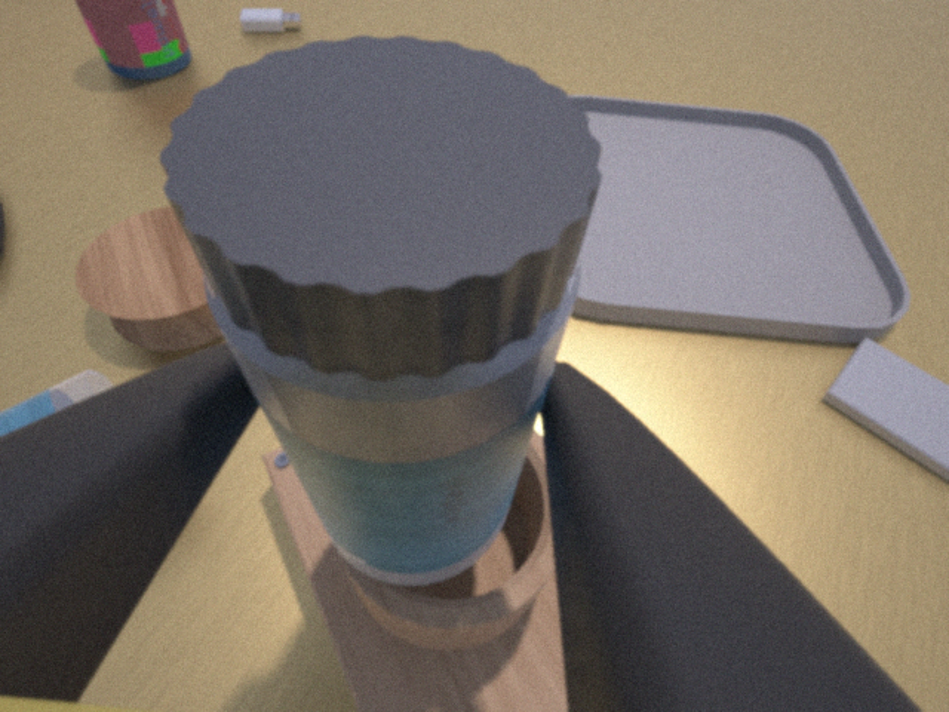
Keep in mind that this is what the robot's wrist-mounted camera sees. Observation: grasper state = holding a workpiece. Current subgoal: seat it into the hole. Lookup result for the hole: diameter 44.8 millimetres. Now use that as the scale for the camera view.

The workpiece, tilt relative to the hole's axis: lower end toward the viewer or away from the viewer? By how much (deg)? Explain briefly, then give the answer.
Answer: Lower end at [416, 489]
50 mm back along its center line: [407, 369]
If it were straight, that would be at [407, 369]
The difference has a component of 0.0 px toward the viewer
At about 5.25 px/mm, that's 0.0 / 5.25 = 0.0 mm
Its top leans asin(0.0 / 50) = 0° that way
So: 0 degrees

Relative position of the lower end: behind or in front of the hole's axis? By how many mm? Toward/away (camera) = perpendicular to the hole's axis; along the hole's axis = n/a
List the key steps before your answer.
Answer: Lower end at [416, 489], hole at [452, 496]
Gap along the axis ≈ 2.3 mm
Pushed straight in, it lands at [416, 492]
Its miss has a component of 4.1 px away from the viewer
Scale that way ≈ 4.06 px/mm
Offset = 4.1 / 4.06 = 1.0 mm
So: 1.0 mm behind
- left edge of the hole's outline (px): [356, 498]
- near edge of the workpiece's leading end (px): [415, 577]
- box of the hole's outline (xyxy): [356, 414, 545, 596]
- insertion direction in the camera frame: [-0.06, 0.58, 0.81]
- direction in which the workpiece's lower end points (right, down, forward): [-0.06, 0.58, 0.81]
